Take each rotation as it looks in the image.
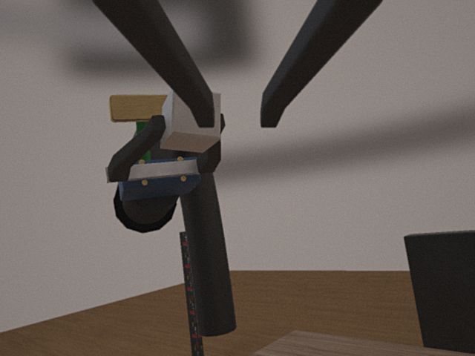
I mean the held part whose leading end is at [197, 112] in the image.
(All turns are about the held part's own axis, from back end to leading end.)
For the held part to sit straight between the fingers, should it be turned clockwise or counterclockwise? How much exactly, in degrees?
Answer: 10° counterclockwise
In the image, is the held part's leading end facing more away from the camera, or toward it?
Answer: Toward
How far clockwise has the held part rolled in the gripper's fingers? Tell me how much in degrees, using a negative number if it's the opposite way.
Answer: +10
